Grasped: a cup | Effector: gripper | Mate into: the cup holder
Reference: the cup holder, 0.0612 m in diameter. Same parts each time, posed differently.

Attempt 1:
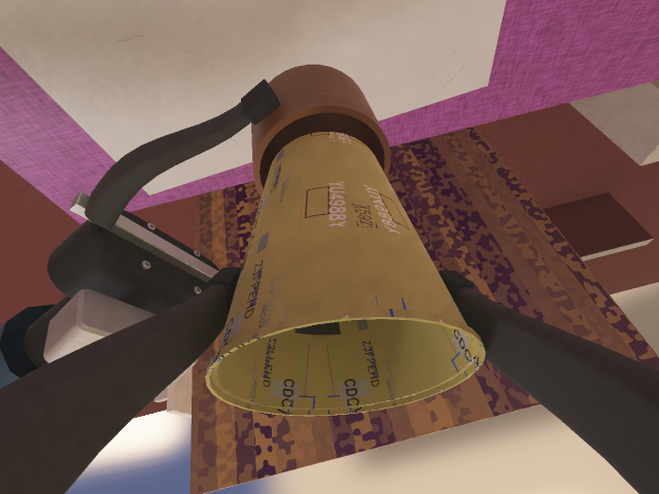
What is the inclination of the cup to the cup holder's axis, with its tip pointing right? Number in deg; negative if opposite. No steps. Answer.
5
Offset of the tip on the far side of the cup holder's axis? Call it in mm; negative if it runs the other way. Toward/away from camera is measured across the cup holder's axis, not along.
3
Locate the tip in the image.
[324, 182]
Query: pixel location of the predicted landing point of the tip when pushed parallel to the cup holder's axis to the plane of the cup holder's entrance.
[323, 178]
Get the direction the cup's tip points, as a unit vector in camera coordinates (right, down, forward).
[-0.08, -0.77, 0.63]

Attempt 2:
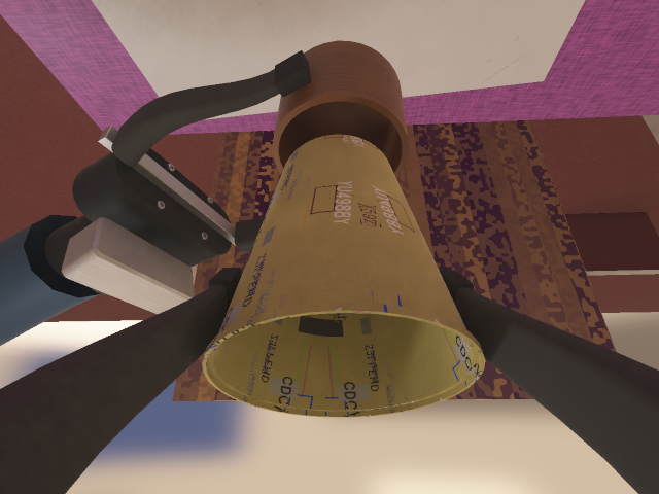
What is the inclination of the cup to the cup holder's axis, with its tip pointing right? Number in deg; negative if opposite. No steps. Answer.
-2
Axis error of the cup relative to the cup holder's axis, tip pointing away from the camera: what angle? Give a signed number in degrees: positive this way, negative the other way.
10
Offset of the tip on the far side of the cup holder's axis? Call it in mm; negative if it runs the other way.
5
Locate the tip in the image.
[337, 185]
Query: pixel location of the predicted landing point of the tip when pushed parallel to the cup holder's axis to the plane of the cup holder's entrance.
[337, 165]
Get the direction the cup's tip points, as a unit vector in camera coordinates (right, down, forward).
[0.00, -0.75, 0.66]

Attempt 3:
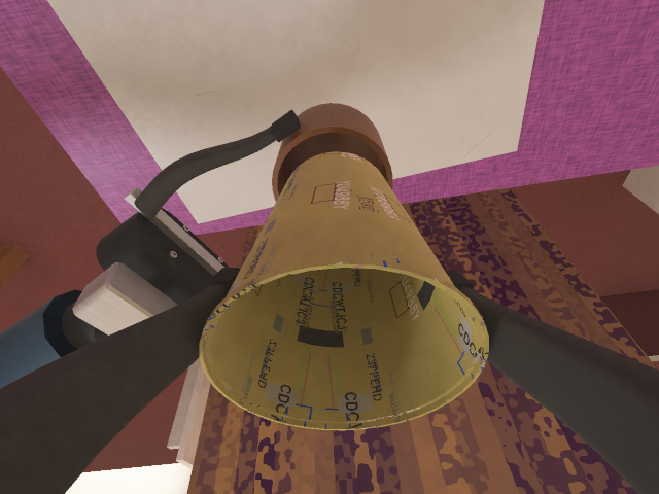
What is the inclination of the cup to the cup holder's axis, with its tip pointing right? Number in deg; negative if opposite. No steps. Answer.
0
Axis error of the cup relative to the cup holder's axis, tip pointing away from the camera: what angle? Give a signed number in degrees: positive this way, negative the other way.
0
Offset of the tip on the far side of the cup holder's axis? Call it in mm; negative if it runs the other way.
0
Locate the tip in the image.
[336, 202]
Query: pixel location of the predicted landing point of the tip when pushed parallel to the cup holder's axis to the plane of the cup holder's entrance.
[335, 187]
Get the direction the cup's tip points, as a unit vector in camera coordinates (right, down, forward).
[0.00, -0.63, 0.78]

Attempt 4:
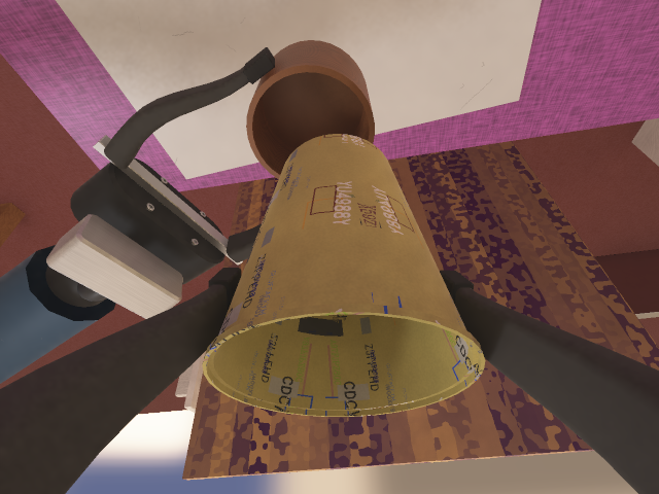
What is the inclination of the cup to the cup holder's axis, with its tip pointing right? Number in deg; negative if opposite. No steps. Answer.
0
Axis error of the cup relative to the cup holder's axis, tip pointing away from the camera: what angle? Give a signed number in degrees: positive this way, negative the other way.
-3
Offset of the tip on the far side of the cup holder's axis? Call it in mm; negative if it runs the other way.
11
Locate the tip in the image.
[336, 184]
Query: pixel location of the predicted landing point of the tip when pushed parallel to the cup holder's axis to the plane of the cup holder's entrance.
[335, 155]
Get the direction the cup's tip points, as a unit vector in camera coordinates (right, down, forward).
[0.00, -0.76, 0.65]

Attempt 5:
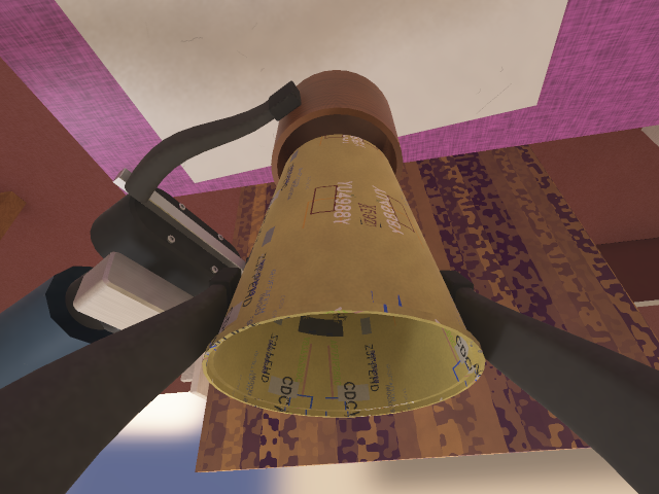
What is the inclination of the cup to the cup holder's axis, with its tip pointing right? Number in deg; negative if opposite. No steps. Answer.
0
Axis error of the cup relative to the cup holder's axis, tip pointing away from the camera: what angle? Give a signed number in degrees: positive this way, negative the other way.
0
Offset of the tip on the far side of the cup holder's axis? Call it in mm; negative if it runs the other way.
0
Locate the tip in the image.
[337, 185]
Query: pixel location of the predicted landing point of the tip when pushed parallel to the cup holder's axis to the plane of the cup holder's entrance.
[336, 172]
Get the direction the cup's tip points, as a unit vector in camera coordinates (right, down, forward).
[0.00, -0.75, 0.66]

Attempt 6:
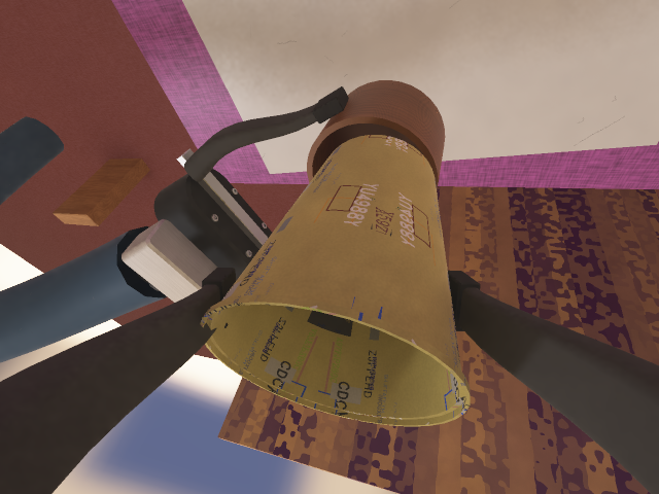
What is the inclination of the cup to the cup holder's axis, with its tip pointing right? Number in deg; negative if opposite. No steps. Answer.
-3
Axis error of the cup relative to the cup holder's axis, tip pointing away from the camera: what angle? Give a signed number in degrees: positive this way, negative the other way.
-1
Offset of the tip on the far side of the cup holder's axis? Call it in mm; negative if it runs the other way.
-4
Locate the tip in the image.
[376, 186]
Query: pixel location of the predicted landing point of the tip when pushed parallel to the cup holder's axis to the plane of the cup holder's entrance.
[379, 178]
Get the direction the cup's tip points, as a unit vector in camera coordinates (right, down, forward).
[0.26, -0.74, 0.62]

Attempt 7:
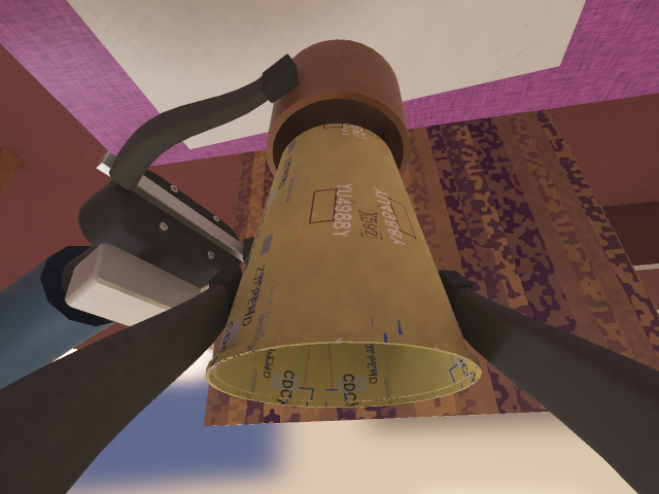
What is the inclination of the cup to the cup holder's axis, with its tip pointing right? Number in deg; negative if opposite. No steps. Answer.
-1
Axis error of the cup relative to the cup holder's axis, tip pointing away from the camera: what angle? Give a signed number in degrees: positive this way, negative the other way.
1
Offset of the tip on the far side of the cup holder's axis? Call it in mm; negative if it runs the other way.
4
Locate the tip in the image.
[336, 174]
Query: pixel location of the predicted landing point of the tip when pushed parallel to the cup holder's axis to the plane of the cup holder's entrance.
[336, 166]
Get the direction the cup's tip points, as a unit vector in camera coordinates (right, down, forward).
[0.00, -0.82, 0.57]

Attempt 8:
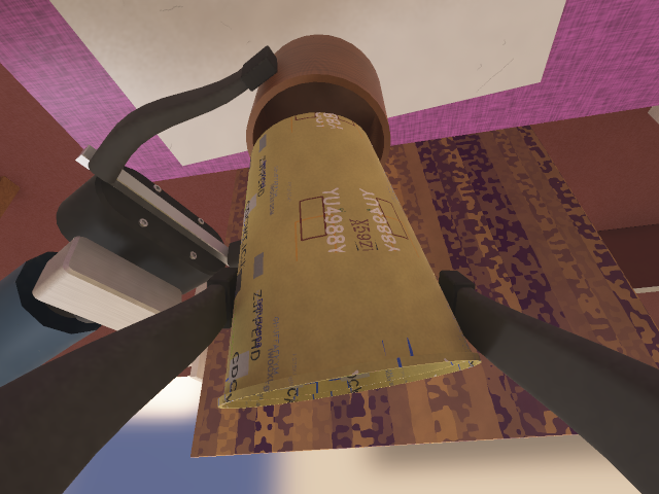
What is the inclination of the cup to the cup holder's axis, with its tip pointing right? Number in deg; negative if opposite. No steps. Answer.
-10
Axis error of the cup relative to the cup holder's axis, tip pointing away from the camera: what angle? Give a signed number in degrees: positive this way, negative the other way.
-12
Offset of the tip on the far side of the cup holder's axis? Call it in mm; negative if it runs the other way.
0
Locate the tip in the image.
[312, 162]
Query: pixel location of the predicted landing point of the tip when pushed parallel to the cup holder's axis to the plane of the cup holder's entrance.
[312, 149]
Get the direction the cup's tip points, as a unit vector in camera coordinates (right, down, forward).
[-0.15, -0.88, 0.44]
